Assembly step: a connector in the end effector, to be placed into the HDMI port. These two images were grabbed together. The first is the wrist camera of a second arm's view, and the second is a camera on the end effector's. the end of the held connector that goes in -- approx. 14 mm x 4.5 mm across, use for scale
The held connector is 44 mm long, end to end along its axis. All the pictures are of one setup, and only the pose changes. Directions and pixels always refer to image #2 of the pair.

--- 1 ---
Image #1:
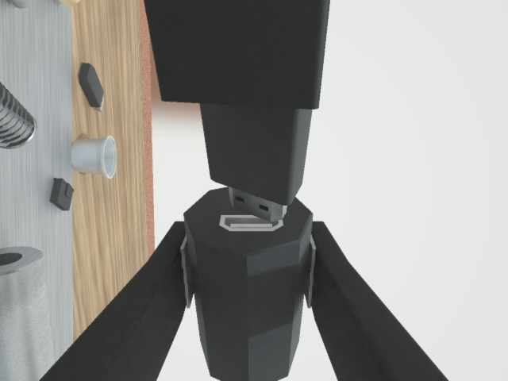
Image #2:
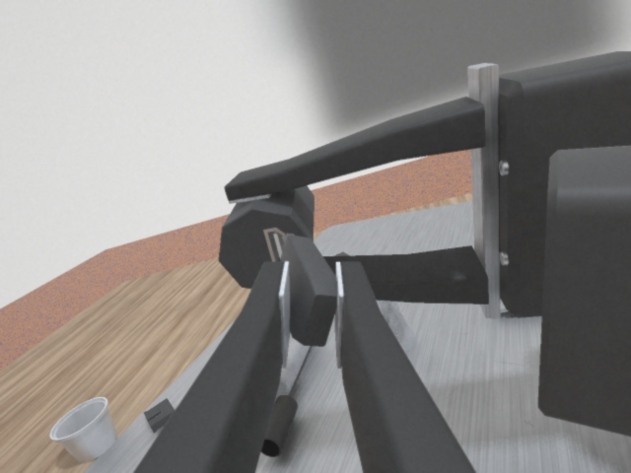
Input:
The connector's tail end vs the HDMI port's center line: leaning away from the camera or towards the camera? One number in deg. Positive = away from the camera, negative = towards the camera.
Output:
-6
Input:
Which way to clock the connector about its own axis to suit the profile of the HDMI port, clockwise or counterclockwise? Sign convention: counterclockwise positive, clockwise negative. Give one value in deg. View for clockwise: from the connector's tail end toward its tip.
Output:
27
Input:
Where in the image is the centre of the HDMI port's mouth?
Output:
[278, 248]
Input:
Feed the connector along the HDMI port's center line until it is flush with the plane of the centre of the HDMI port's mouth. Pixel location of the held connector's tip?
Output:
[289, 243]

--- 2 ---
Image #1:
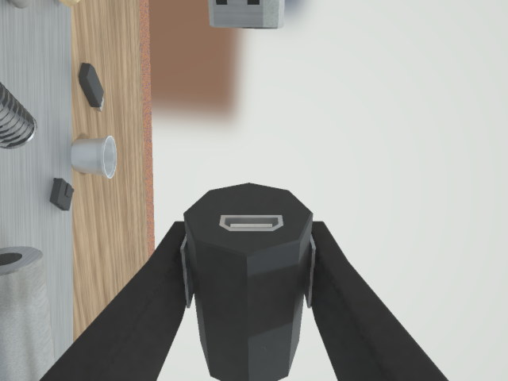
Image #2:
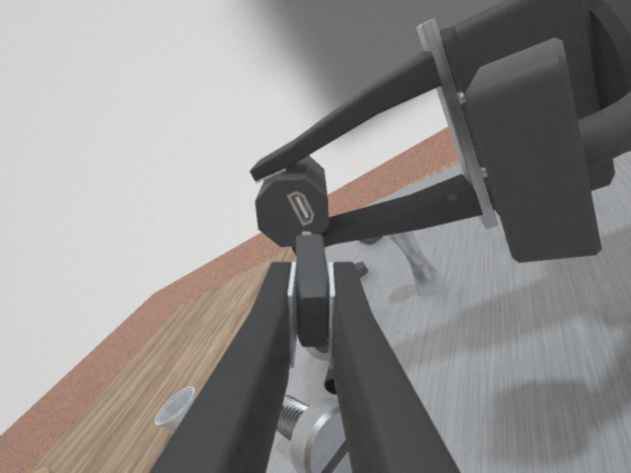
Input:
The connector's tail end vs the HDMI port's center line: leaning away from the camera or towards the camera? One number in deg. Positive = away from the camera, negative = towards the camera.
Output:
-1
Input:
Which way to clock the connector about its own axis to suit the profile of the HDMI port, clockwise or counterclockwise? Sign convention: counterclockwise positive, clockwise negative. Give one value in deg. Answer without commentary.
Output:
25
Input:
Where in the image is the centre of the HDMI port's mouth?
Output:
[302, 207]
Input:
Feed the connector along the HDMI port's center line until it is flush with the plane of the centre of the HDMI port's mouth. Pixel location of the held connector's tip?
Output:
[309, 207]

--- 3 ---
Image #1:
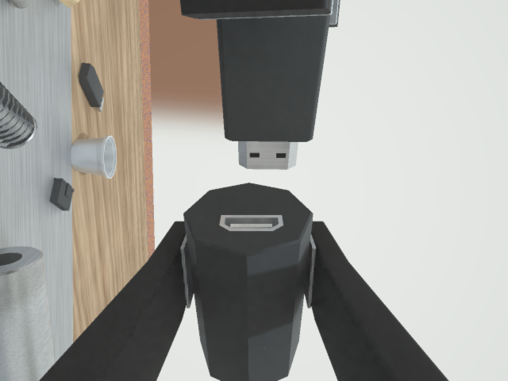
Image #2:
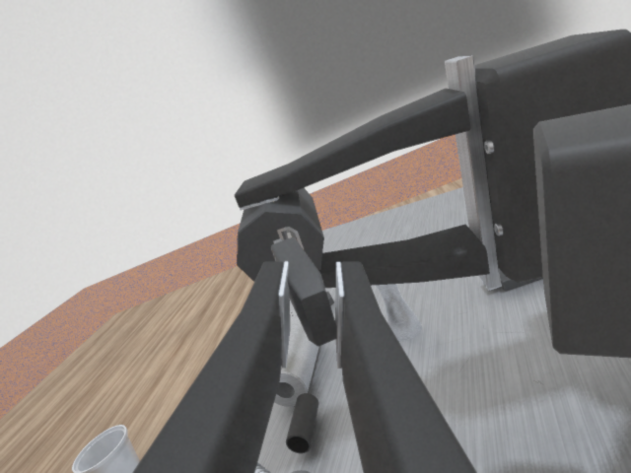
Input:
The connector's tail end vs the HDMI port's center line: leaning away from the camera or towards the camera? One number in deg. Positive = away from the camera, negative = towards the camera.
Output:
-3
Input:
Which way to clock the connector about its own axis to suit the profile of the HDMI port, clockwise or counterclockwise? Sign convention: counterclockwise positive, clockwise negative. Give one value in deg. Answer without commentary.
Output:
1
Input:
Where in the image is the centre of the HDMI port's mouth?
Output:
[292, 246]
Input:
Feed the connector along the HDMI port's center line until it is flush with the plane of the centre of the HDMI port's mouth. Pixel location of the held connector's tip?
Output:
[284, 238]

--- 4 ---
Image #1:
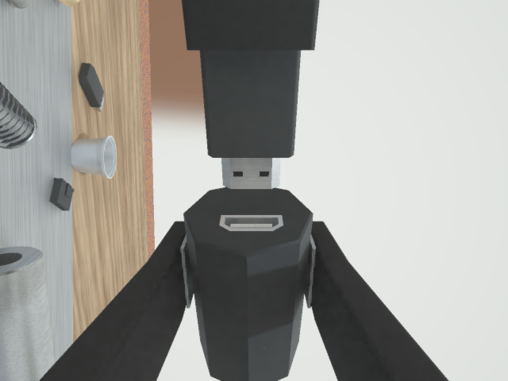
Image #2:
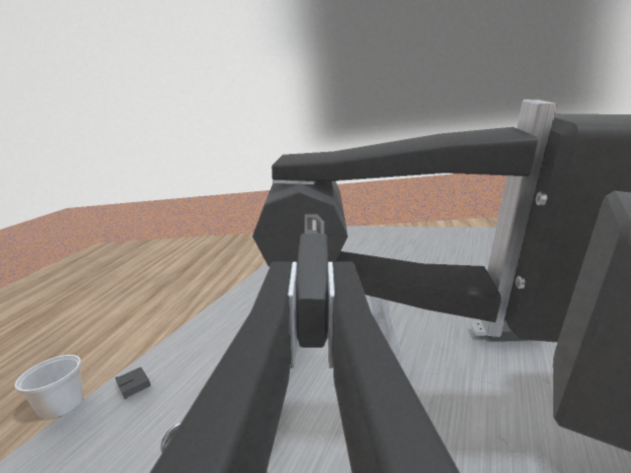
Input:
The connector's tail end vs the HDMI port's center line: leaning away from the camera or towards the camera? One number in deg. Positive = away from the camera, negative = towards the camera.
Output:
0
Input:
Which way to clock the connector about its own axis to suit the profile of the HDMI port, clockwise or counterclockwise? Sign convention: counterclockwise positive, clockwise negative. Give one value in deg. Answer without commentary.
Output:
0
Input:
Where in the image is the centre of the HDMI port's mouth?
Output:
[314, 234]
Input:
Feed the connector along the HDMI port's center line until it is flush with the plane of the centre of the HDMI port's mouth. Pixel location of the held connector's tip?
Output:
[314, 234]
